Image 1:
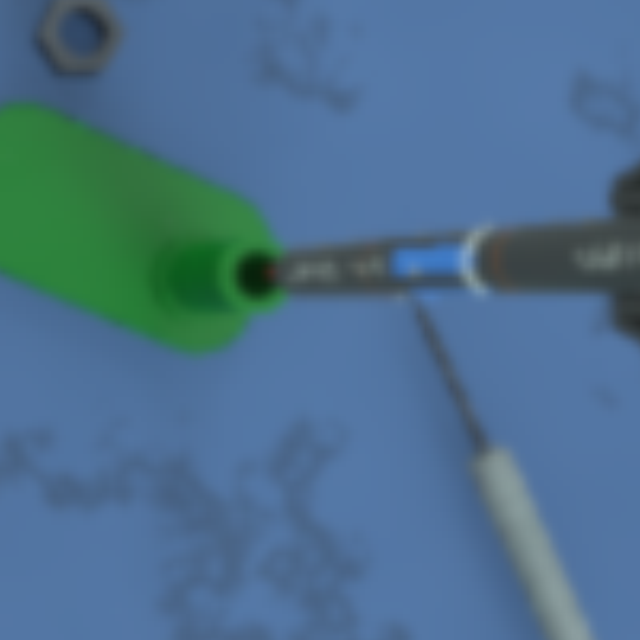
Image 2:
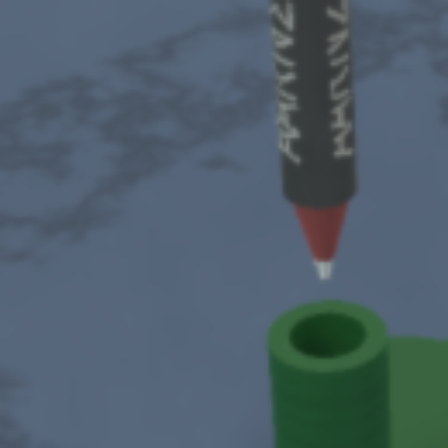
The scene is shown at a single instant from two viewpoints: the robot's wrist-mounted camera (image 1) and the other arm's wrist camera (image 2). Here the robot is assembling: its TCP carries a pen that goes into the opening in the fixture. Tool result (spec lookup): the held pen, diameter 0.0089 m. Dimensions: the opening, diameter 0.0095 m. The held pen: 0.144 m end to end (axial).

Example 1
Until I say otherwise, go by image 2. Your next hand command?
It's lined up and straight, so guide it straight in.
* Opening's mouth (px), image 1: (257, 274)
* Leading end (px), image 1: (273, 273)
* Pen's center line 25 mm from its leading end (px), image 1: (325, 270)
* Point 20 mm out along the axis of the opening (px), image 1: (295, 272)
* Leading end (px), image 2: (325, 277)
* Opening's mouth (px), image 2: (327, 335)
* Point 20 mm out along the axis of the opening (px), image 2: (320, 199)
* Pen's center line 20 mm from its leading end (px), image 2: (317, 136)
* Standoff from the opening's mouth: 9 mm
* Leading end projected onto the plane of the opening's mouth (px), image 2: (328, 335)
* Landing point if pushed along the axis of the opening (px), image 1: (257, 274)
